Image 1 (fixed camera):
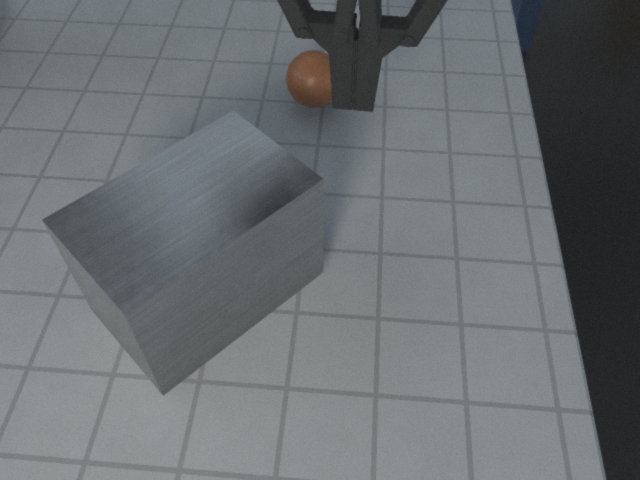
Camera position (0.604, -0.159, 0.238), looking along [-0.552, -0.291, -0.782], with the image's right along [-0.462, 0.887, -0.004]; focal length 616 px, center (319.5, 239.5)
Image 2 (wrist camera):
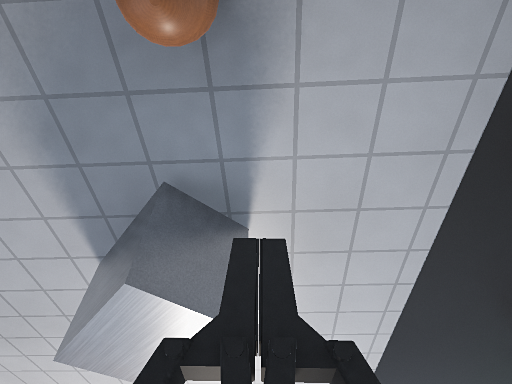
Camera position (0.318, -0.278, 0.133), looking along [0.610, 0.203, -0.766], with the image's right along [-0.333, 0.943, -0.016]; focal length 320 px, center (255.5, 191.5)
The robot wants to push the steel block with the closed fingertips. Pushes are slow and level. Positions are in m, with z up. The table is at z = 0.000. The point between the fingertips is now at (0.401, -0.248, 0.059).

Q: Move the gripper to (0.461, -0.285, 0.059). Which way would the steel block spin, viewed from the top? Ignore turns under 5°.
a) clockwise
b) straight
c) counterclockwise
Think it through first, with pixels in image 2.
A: The push goes from (259, 247) to (136, 311).
In image 2, it goes mostly left.
The center of mass is at (157, 290). Projected to the push's height, it's at (143, 338).
The push's line passes above the center of mass.
Pushing left, above the center of mass, turns it counterclockwise.
Answer: c
